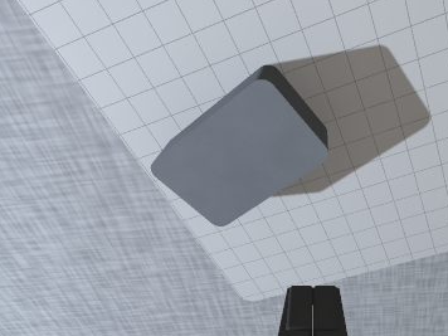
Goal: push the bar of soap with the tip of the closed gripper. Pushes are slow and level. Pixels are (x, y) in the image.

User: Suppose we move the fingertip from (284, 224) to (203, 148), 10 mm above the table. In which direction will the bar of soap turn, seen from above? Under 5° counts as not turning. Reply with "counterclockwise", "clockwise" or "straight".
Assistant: clockwise
